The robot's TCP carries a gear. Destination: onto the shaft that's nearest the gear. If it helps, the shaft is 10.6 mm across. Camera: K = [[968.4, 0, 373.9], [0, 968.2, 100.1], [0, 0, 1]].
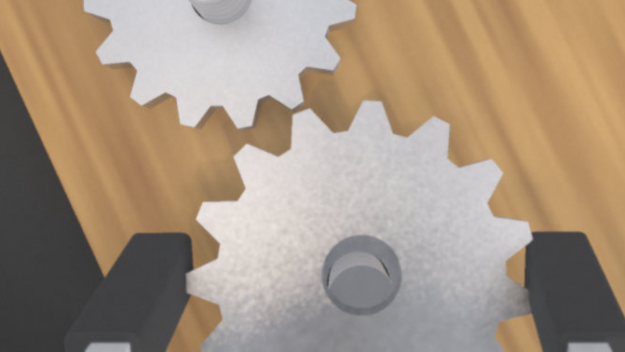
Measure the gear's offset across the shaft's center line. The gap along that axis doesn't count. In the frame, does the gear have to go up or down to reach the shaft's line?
It has to go down in the frame.
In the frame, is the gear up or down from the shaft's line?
It's up from the line in the frame.
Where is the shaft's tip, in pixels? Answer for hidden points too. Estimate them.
[361, 299]
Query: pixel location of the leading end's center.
[361, 269]
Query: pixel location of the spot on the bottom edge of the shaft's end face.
[361, 334]
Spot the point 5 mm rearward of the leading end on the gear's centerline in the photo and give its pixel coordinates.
[361, 273]
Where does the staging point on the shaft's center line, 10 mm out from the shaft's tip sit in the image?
[363, 308]
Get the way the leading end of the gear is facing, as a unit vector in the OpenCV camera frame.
[-0.01, 0.08, 1.00]
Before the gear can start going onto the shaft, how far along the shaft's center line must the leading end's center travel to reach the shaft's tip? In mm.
Unclear when looking along the axis: probably 0 to 16 mm. A side view would settle it.
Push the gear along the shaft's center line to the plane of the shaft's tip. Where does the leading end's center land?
[361, 266]
